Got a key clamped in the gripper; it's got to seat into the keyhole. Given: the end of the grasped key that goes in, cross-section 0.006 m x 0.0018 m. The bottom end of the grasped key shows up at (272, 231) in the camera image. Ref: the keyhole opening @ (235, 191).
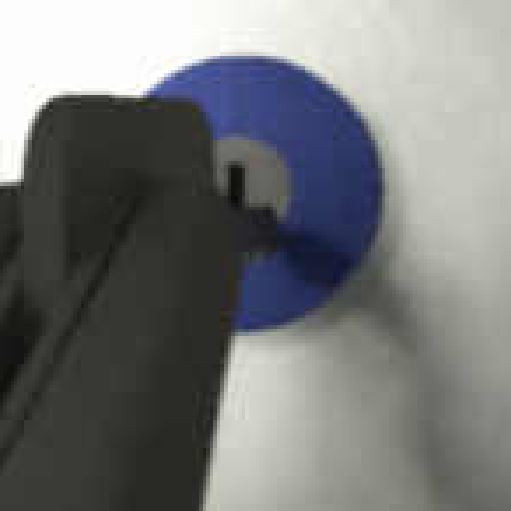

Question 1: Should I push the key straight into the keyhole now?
No. Tilt the key's rear end 9° toward the top of the picture, pivoting on its tip. Turn it 2° counterclockwise, as seen from its rear end. Shift the key 3.2 mm toward the top of the picture and 5.6 mm to the far side. Then push it straight in.

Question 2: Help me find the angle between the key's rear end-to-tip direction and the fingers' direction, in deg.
38°

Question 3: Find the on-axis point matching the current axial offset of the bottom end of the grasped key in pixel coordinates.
(231, 190)

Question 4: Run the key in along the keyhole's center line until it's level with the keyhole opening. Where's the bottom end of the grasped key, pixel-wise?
(276, 232)
